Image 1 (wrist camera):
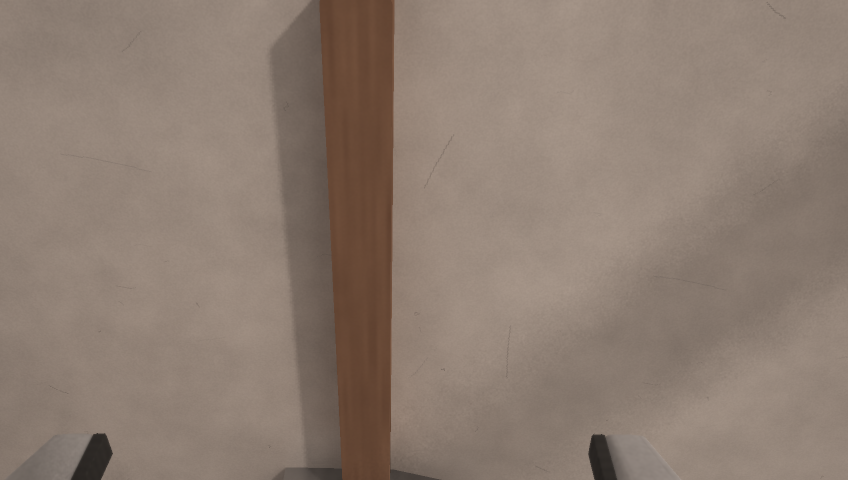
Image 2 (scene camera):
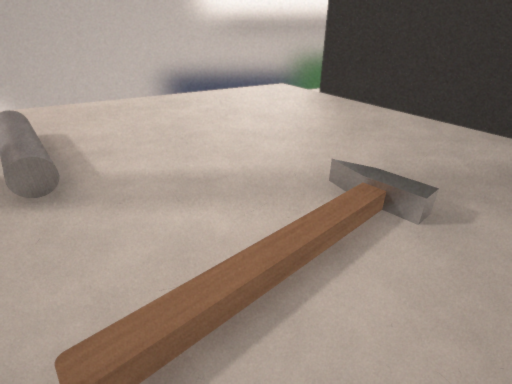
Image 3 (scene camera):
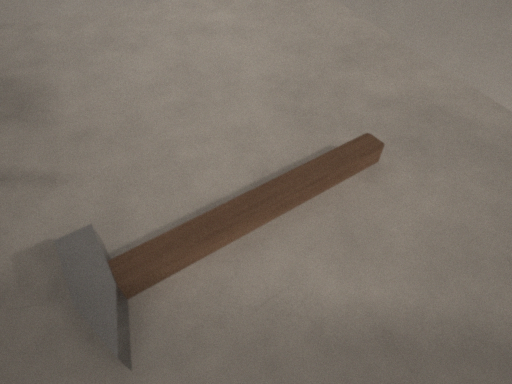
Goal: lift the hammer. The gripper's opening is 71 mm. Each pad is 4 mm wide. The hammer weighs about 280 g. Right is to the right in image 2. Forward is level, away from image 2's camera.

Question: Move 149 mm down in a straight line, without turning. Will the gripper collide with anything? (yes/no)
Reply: yes
